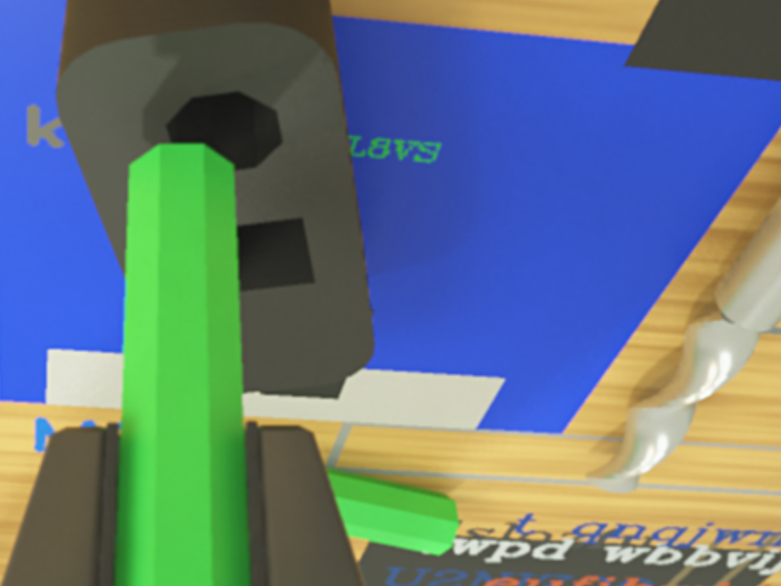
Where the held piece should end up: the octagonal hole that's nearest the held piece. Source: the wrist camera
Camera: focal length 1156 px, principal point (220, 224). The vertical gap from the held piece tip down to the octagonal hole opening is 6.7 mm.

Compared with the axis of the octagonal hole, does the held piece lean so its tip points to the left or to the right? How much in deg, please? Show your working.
Tip at (181, 179)
50 mm back along its center line: (182, 559)
If it were straight, that would be at (176, 558)
The difference has a component of 6.6 px to the right
At about 10.16 px/mm, that's 6.6 / 10.16 = 0.6 mm
Its tail end leans asin(0.6 / 50) = 1° that way, so its tip points to the left
Answer: left, 1°
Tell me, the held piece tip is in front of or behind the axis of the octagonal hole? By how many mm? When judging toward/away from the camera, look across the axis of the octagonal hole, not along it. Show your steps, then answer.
Tip at (181, 179), octagonal hole at (224, 133)
Gap along the axis ≈ 6.7 mm
Pushed straight in, it lands at (182, 140)
Its miss has a component of 7.0 px away from the viewer
Scale that way ≈ 5.4 px/mm
Offset = 7.0 / 5.4 = 1.3 mm
Answer: behind, 1.3 mm
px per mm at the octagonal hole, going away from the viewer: 5.4
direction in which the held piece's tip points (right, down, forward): [-0.02, -0.77, 0.63]
